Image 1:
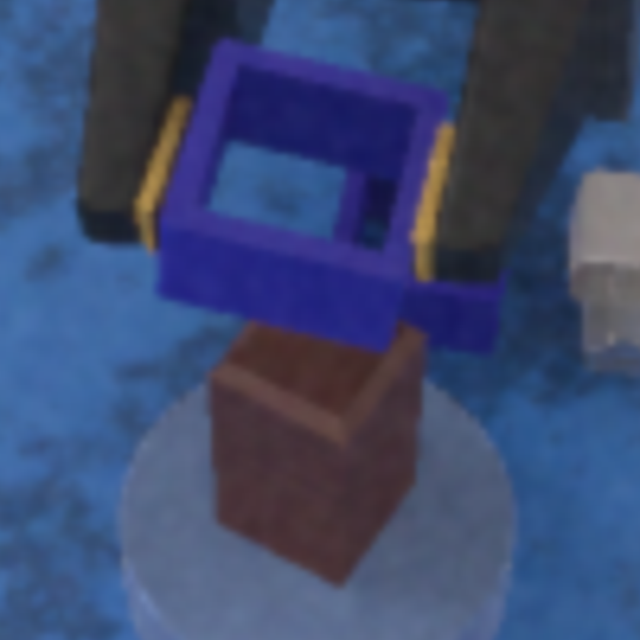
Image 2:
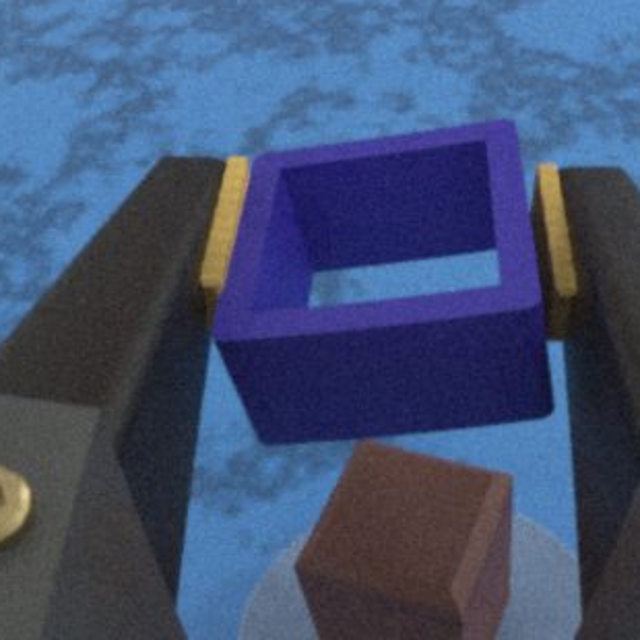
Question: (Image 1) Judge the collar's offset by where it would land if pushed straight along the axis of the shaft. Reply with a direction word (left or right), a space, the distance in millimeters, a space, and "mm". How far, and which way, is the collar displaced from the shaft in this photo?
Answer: left 2.7 mm

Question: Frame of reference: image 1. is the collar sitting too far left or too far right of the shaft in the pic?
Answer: too far left

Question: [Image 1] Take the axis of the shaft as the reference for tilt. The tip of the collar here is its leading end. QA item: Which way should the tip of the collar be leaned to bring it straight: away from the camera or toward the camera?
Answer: The tip should be leaned 3° toward the camera.

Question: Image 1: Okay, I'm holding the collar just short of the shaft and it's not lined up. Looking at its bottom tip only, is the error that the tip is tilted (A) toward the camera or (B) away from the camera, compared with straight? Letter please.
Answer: B

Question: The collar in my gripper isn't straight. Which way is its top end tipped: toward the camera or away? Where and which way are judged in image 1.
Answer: Toward the camera.

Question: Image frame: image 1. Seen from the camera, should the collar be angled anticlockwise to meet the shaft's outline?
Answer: No

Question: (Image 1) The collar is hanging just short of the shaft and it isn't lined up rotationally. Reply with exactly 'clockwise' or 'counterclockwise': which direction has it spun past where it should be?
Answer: counterclockwise

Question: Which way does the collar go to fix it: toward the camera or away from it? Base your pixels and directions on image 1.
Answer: Away from the camera, 4.1 mm.

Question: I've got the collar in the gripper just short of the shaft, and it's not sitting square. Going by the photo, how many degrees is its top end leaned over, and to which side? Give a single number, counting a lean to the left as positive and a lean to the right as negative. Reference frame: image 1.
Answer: -6°

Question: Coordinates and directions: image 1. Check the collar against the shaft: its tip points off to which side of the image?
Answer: Left
